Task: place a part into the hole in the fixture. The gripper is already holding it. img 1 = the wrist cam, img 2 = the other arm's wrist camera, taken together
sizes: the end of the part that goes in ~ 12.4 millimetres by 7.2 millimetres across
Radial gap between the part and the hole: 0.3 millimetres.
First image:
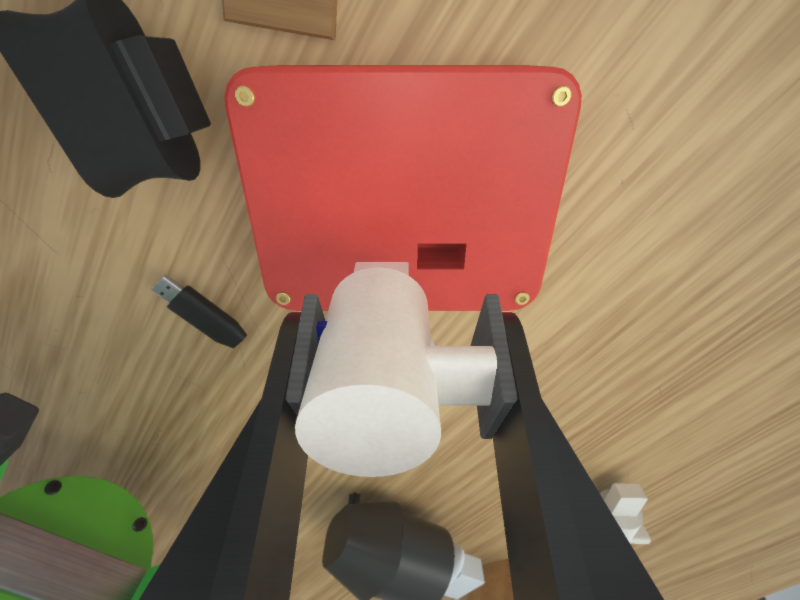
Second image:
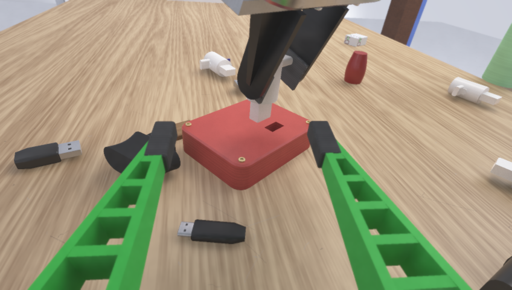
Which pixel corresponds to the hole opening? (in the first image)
[441, 256]
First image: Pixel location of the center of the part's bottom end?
[382, 274]
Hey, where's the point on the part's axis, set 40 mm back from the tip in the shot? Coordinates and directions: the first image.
[371, 400]
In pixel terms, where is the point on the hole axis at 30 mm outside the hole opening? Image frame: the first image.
[454, 321]
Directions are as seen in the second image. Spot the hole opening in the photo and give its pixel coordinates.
[274, 126]
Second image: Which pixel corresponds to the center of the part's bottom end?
[259, 117]
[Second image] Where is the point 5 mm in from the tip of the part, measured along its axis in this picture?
[260, 111]
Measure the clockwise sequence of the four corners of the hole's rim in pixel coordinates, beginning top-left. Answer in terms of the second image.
[264, 127], [275, 121], [284, 125], [272, 132]
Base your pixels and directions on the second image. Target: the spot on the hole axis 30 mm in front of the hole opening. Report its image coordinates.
[279, 86]
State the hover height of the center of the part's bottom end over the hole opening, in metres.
0.0119 m
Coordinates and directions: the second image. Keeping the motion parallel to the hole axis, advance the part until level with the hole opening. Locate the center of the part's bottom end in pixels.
[258, 133]
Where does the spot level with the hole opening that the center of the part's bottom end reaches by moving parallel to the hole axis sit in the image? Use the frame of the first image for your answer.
[384, 253]
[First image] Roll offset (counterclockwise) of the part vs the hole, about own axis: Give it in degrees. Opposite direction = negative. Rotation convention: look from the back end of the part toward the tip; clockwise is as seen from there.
0.0
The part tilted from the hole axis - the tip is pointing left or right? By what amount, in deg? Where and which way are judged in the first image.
0.0°
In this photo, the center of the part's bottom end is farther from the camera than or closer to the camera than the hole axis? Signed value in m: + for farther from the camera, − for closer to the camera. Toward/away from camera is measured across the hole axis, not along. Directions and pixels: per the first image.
-0.0021
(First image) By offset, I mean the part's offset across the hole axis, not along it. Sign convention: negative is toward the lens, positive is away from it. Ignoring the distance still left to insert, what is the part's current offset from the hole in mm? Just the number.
-2.1
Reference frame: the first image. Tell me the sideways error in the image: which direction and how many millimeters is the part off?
Left, 15.3 mm
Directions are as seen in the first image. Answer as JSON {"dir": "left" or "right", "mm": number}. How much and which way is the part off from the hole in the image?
{"dir": "left", "mm": 15.3}
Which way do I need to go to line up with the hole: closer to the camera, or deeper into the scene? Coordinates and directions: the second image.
Deeper into the scene.
